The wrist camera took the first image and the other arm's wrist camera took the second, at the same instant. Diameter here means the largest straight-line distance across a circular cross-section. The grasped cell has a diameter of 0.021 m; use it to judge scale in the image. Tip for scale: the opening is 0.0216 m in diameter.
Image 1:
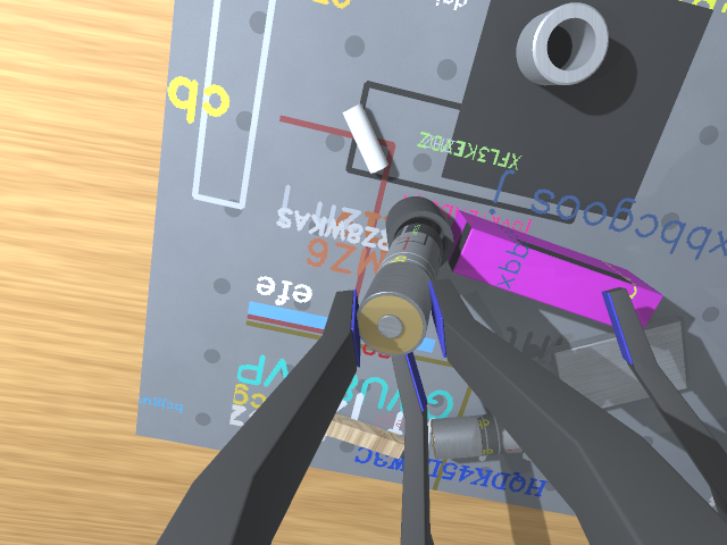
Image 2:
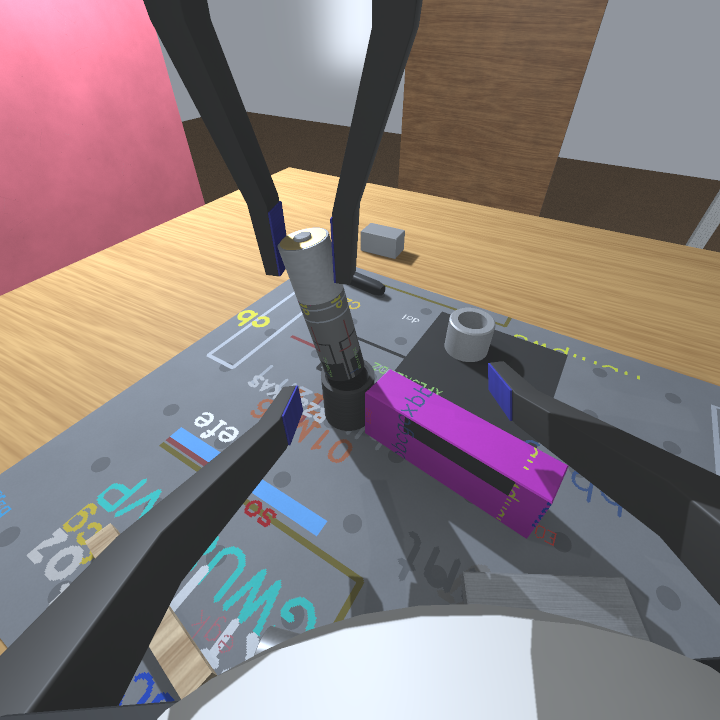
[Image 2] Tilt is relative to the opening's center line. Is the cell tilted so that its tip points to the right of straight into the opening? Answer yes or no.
yes

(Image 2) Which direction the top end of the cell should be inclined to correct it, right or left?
It should be inclined to the right.

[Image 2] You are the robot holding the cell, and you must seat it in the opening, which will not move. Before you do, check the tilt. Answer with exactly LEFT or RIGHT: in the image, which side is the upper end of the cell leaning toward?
LEFT

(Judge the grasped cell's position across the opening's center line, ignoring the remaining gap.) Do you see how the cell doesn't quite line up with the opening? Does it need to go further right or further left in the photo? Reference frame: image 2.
It needs to go further right.

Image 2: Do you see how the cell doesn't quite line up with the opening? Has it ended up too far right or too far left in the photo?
It's ended up too far left.

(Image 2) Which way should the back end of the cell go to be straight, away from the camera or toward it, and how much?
Toward the camera, 3 degrees.

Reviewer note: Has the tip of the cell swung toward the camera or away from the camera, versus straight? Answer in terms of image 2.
The tip has swung 3° toward the camera.
